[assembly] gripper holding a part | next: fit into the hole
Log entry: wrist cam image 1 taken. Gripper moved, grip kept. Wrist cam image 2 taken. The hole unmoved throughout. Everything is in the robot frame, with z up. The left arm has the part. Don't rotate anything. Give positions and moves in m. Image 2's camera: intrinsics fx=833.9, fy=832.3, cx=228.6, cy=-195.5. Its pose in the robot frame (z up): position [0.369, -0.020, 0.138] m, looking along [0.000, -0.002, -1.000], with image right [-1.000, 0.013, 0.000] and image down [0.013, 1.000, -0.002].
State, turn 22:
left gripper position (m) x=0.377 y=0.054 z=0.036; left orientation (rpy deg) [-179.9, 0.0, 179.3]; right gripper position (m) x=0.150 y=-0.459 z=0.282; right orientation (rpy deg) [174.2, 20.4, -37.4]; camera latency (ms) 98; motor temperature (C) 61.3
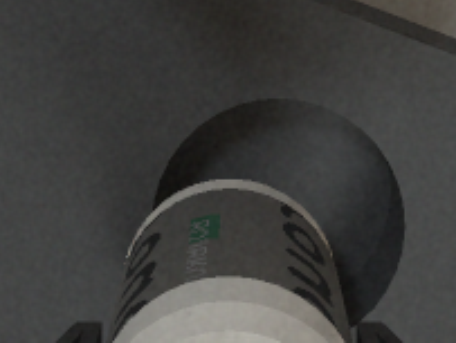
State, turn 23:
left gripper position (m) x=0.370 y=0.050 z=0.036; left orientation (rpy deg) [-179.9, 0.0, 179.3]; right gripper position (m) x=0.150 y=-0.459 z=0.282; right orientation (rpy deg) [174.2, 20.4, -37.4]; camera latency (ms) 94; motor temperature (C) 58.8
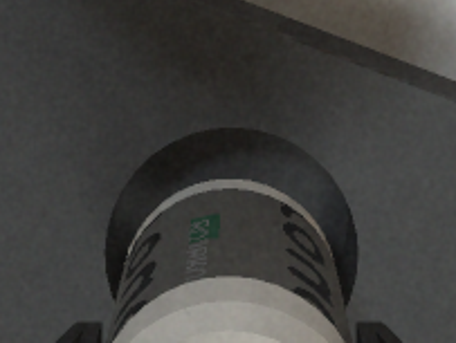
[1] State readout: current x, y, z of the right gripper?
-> x=0.150 y=-0.459 z=0.282

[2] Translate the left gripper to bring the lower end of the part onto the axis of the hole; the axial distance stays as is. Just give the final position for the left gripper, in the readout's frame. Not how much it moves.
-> x=0.370 y=0.047 z=0.036
